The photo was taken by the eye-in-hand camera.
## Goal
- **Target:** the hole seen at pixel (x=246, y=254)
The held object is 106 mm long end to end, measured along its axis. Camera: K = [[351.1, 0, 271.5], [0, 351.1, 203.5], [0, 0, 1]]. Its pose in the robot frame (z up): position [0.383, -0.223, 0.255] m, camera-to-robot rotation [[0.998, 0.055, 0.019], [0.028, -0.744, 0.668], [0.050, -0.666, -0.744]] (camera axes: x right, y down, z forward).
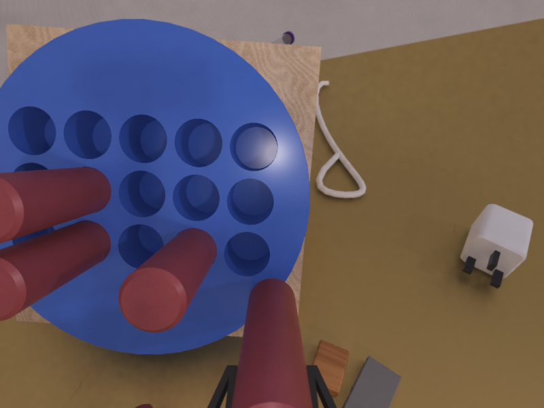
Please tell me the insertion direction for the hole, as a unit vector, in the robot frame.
[0.02, 0.77, -0.64]
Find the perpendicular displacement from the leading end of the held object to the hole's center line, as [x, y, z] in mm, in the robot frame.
[-16.5, 15.8, 18.5]
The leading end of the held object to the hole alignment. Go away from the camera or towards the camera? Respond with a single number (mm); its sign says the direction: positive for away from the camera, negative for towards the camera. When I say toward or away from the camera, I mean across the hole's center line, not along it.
-23.2
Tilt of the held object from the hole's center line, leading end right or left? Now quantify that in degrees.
0 degrees
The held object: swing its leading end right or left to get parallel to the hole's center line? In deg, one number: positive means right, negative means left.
0
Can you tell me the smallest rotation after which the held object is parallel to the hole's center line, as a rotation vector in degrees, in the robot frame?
[0, 0, 0]
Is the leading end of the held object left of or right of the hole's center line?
right
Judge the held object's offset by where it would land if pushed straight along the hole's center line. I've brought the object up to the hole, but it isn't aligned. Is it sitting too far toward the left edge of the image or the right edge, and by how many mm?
The right edge, 18.1 mm
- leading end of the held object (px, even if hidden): (271, 299)
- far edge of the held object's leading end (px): (269, 317)
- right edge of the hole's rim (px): (269, 257)
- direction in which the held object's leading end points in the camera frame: [0.00, -0.14, 0.99]
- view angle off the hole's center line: 17 degrees
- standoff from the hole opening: 7.0 mm
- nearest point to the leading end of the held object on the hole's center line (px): (246, 257)
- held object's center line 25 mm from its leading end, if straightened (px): (271, 319)
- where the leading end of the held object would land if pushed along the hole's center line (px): (272, 294)
